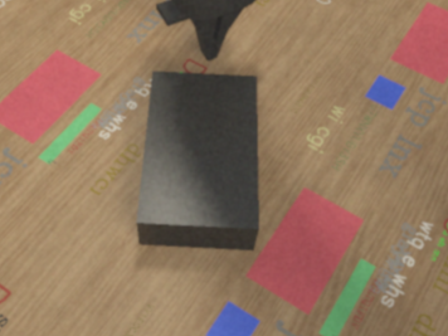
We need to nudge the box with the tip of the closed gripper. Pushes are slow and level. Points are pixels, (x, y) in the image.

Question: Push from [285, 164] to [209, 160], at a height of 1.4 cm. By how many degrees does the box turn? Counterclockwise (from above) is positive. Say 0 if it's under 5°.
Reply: 0
